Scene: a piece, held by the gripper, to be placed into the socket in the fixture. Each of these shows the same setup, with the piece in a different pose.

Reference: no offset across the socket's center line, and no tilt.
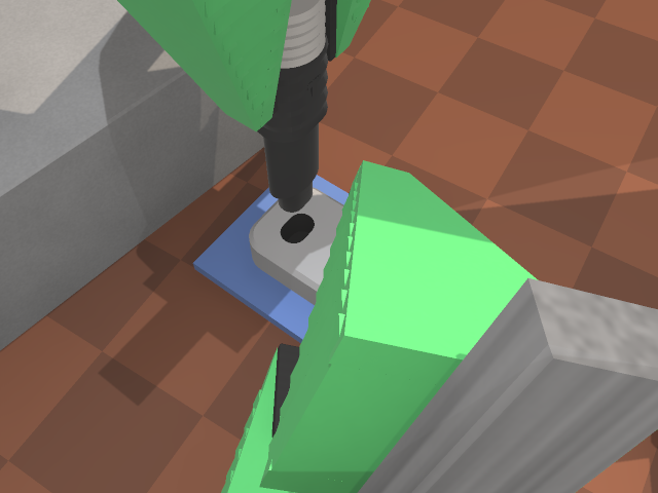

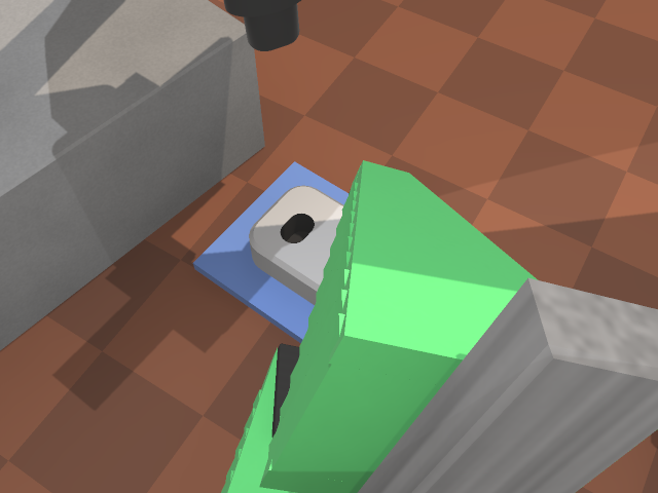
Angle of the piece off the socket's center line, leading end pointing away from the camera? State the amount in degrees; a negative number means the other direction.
+1
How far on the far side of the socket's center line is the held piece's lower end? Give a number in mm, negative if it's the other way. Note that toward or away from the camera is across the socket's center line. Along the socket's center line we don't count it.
-1.3
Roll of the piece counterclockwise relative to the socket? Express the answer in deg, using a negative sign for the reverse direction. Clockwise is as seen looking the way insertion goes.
-29
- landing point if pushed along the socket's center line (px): (289, 233)

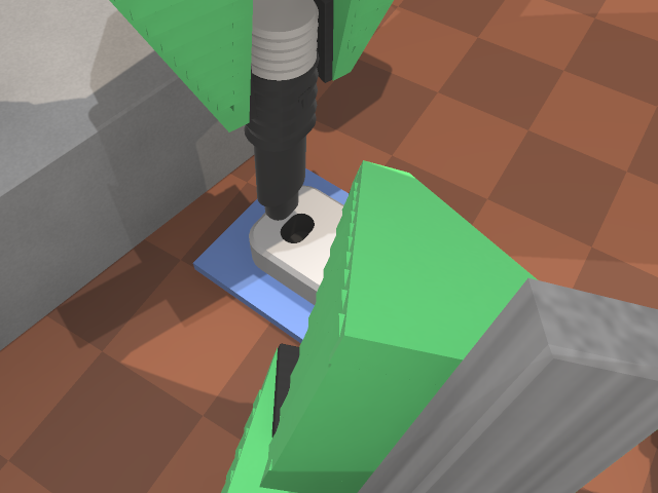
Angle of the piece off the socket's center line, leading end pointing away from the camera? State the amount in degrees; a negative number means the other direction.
-1
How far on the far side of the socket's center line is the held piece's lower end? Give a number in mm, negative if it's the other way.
+1.4
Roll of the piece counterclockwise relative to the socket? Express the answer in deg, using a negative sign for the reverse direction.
+1
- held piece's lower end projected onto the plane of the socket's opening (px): (283, 224)
